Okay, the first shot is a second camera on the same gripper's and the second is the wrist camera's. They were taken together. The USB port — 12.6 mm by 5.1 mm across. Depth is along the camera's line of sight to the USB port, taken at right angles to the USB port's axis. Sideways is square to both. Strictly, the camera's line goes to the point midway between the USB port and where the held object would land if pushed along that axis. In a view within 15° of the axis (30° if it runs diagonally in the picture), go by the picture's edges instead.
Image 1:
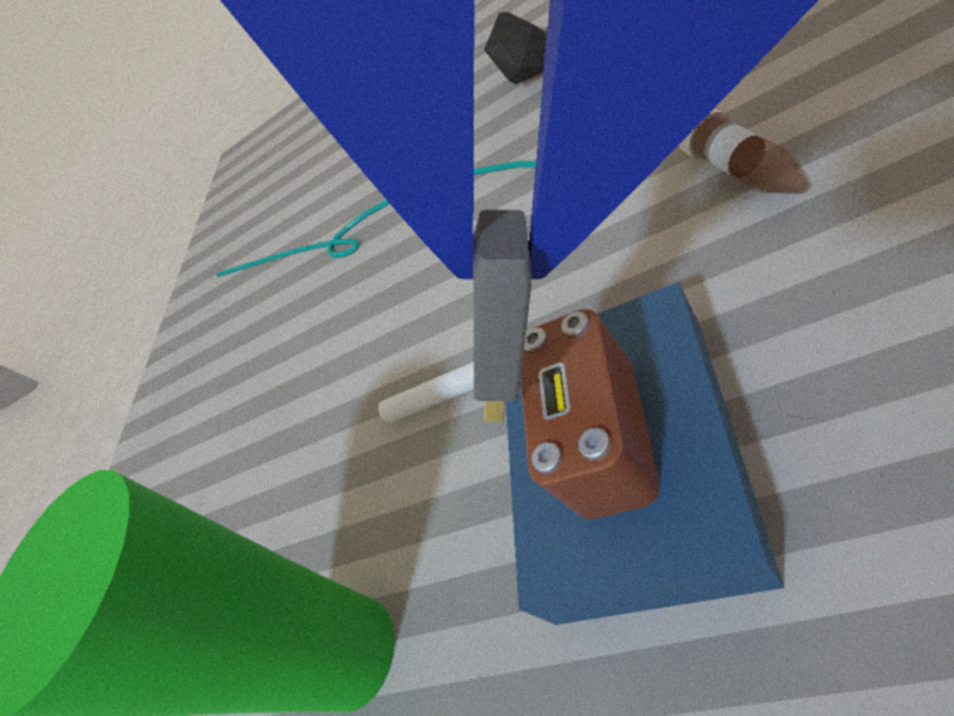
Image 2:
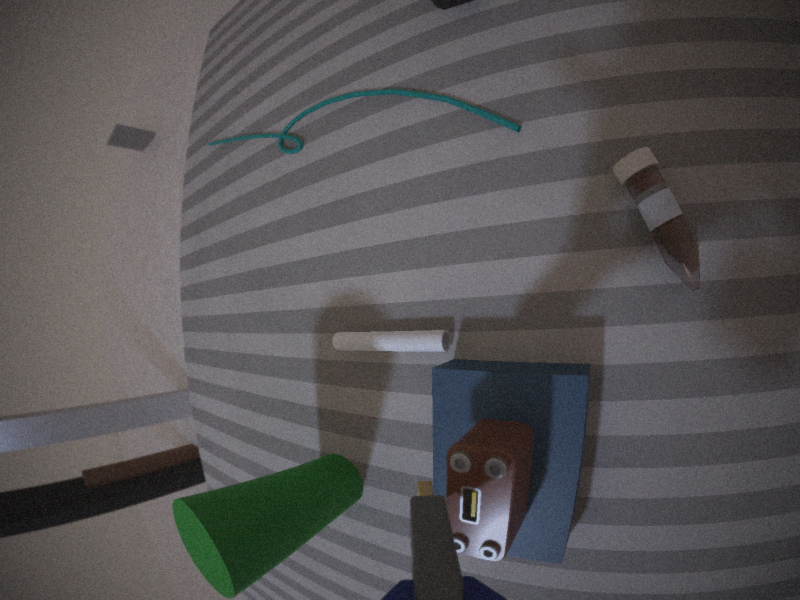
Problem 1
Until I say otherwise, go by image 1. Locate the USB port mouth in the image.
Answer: (553, 390)
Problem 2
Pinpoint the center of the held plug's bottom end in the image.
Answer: (493, 401)
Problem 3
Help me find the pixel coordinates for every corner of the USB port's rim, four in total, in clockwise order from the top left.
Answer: (541, 372), (560, 365), (566, 410), (546, 416)
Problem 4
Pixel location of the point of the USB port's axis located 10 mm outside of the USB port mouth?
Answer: (534, 370)
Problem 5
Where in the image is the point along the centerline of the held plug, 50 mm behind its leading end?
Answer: (502, 250)
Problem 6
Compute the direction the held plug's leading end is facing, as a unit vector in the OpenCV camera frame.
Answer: [-0.01, 0.59, 0.81]
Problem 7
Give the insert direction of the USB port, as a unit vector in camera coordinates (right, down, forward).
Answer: [0.53, 0.49, 0.69]
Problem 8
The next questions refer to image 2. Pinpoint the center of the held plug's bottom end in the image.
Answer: (424, 495)
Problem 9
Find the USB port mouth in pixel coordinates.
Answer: (470, 505)
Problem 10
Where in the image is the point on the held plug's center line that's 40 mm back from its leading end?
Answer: (434, 579)
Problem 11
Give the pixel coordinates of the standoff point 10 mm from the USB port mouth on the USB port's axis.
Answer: (457, 521)
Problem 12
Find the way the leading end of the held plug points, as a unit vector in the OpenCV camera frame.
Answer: [0.00, -0.01, 1.00]
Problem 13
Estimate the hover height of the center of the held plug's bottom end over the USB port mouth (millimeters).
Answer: 2 mm
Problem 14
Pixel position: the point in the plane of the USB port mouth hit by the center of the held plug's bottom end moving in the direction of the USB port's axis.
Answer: (427, 492)
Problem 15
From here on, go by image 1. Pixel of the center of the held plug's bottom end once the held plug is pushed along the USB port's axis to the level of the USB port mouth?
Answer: (498, 405)
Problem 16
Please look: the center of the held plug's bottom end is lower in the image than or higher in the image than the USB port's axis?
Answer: lower
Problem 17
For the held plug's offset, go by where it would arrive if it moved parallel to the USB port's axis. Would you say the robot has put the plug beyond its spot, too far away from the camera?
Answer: Yes
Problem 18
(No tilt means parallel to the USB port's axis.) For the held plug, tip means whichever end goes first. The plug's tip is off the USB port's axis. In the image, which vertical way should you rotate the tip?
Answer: Up
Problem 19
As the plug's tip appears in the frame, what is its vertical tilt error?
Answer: Tip tilted down
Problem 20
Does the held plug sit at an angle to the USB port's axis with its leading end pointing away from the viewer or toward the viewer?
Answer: away
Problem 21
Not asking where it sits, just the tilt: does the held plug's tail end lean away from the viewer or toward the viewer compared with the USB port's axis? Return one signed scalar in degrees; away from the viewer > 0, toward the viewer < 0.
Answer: -20
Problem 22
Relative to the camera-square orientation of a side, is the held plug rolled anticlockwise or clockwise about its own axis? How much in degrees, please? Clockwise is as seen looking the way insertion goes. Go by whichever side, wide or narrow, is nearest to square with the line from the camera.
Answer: anticlockwise, 4°
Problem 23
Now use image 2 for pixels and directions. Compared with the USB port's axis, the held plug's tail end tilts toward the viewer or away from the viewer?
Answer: toward
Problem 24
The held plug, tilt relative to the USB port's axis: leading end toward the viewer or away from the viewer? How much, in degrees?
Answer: away, 19°
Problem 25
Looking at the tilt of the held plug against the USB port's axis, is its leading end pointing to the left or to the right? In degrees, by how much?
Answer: left, 27°
